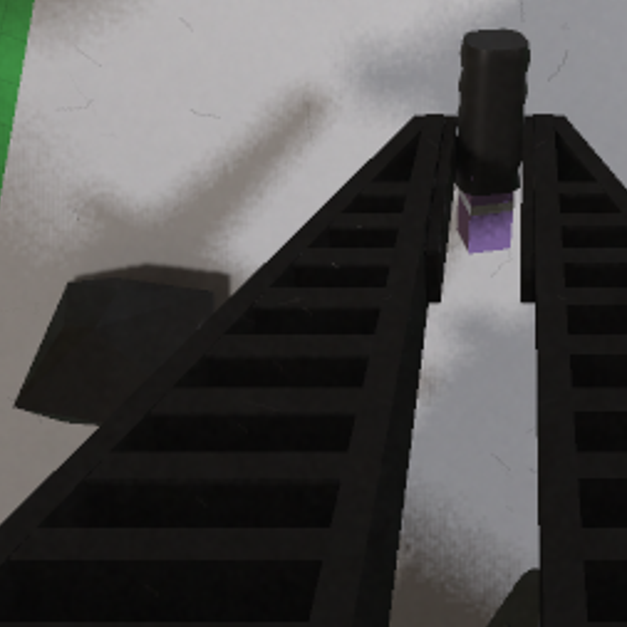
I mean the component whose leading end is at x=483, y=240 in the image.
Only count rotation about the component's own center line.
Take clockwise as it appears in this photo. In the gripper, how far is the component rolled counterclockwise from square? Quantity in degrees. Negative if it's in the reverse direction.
19

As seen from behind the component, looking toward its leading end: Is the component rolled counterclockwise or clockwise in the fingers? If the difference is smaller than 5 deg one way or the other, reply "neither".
Counterclockwise

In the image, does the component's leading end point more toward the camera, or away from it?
Away

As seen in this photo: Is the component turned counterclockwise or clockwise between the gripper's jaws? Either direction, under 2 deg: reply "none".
Counterclockwise
